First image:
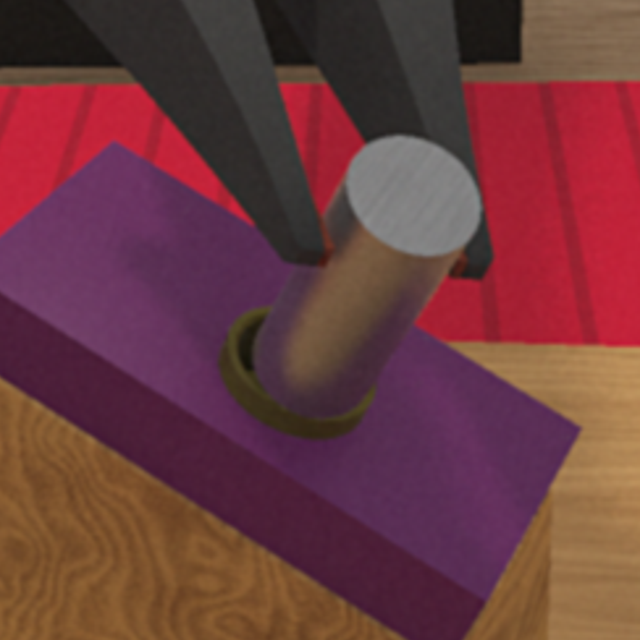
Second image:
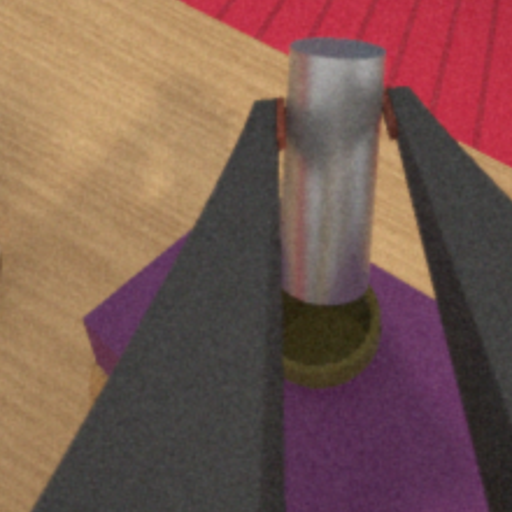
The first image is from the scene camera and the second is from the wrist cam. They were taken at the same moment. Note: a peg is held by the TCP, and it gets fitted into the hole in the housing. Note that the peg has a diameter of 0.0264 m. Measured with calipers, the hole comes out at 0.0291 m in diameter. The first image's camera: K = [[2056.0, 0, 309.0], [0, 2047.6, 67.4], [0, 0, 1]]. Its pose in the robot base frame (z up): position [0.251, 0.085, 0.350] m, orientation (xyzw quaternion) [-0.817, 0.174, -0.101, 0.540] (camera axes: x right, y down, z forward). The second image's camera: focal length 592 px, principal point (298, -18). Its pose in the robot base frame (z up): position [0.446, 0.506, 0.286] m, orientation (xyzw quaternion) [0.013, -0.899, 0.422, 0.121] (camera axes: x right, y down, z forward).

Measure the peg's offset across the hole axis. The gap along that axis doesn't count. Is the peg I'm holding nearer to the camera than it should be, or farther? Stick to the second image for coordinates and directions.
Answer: It's farther than it should be.
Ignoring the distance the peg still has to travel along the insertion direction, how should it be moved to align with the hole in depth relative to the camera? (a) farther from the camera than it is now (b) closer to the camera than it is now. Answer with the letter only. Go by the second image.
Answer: b
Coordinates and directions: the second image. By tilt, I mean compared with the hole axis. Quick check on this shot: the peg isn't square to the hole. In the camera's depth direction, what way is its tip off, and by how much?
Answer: Toward the camera, 16°
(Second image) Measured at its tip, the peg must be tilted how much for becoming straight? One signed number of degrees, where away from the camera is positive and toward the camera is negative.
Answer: +16°
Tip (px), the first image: (313, 362)
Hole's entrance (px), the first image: (302, 362)
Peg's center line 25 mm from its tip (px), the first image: (348, 304)
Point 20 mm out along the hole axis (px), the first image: (336, 295)
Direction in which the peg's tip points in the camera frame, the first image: [-0.28, 0.58, 0.76]
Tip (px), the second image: (322, 275)
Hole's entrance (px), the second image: (318, 312)
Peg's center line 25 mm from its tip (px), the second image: (328, 192)
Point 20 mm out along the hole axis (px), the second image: (312, 260)
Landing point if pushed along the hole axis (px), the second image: (324, 291)
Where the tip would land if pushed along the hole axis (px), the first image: (302, 383)
